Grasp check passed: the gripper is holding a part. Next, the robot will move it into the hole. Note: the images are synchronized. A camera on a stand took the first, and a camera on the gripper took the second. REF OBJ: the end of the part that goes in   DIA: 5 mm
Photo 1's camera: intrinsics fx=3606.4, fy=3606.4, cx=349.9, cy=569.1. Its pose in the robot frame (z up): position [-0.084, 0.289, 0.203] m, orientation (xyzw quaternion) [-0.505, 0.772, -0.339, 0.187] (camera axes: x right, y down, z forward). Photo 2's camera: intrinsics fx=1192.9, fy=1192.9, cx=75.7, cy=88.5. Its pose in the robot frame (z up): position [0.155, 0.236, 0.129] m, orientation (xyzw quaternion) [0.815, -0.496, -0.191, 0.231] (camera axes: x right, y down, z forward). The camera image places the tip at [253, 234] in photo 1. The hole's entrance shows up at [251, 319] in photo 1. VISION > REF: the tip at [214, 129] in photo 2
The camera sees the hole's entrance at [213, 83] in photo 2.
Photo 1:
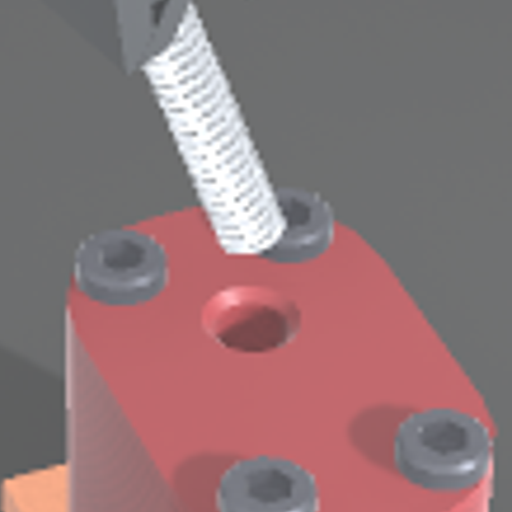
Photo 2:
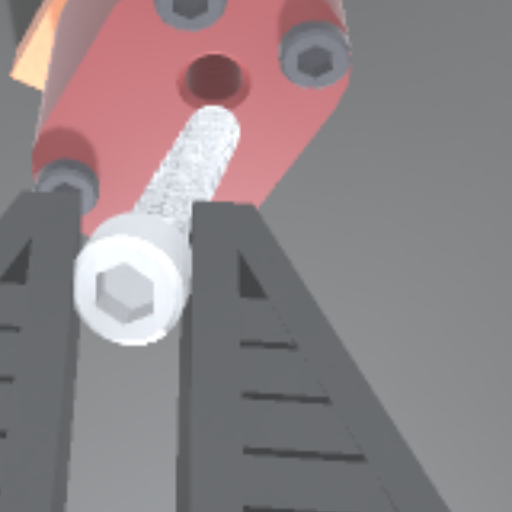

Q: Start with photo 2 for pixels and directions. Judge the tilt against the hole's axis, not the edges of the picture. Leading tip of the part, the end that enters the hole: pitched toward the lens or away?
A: Away

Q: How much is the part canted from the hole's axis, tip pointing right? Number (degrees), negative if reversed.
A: 10

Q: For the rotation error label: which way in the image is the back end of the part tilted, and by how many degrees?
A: Left, 10°

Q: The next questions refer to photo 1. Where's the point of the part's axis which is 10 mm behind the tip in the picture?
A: [206, 125]

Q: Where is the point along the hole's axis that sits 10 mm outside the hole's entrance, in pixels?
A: [256, 212]

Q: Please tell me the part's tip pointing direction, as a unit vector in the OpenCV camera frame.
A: [0.31, 0.71, 0.63]

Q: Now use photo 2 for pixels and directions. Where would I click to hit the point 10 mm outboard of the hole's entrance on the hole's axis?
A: [215, 144]

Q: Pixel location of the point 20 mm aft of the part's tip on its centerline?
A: [172, 206]

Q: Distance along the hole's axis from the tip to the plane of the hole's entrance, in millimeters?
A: 7.9 mm

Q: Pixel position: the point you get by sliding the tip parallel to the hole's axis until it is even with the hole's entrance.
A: [213, 81]

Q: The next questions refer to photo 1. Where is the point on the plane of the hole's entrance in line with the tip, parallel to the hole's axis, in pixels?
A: [249, 318]

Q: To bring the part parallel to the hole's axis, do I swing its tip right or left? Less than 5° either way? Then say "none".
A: Left

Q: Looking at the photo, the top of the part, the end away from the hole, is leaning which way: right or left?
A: left
